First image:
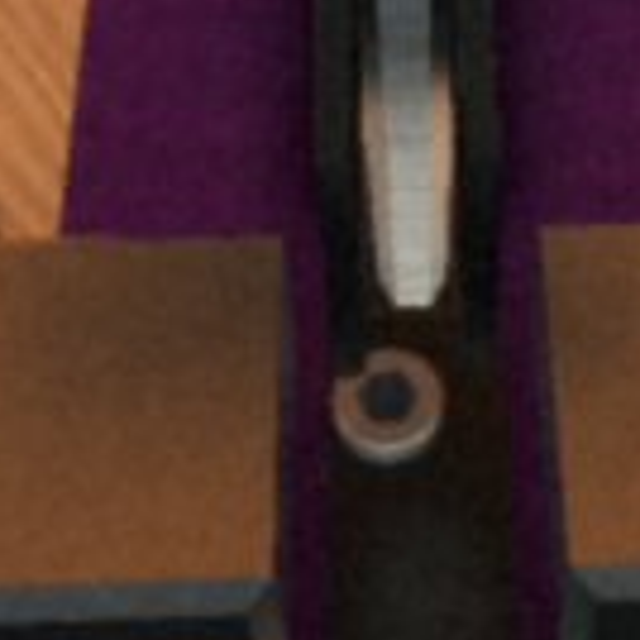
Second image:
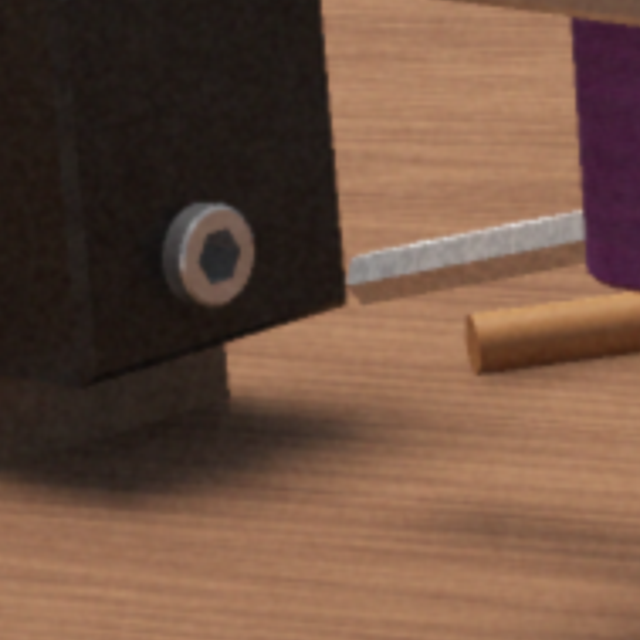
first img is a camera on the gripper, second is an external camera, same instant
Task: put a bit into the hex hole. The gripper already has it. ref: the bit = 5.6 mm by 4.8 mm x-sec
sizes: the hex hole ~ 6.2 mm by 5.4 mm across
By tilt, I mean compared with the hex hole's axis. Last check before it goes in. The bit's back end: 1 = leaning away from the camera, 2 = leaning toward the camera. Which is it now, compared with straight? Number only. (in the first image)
2

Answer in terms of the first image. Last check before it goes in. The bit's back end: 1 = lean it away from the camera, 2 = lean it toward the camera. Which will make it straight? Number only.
1

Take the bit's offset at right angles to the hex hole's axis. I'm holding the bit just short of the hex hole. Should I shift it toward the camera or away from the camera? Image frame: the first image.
I should shift it away from the camera.

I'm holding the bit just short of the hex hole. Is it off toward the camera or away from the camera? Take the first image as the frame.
It's off toward the camera.

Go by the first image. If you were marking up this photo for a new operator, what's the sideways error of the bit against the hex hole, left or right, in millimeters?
Right, 2.7 mm
